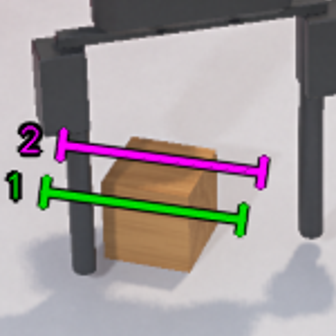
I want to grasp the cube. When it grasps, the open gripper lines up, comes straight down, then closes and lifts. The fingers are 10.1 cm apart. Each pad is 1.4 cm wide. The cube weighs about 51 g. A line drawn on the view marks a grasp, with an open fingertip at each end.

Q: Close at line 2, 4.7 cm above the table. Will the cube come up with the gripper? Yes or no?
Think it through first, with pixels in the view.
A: Open fingertips: [61, 145] and [262, 172]
Way in: clear.
Between the pads: nothing. They close 0.3 cm short of it.
Answer: No
